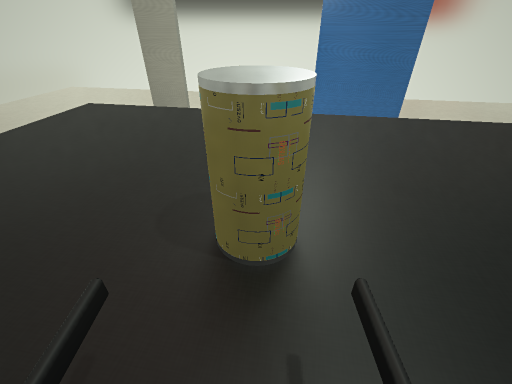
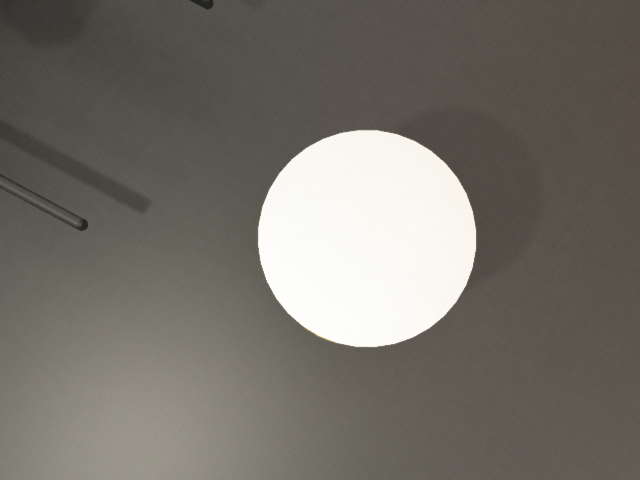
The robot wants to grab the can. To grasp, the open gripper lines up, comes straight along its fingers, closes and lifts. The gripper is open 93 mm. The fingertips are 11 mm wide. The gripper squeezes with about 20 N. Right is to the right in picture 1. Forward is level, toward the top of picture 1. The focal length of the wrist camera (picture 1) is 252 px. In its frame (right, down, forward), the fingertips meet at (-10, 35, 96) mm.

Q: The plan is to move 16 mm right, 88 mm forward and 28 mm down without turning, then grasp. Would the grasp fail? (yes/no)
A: no

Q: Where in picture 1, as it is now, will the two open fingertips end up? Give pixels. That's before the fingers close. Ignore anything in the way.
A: (200, 207) and (327, 207)

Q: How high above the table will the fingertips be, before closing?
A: 33 mm

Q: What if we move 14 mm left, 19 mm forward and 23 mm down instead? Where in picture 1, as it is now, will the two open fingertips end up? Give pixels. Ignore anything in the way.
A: (113, 281) and (302, 281)

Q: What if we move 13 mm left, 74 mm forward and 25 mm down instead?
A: (153, 215) and (290, 215)
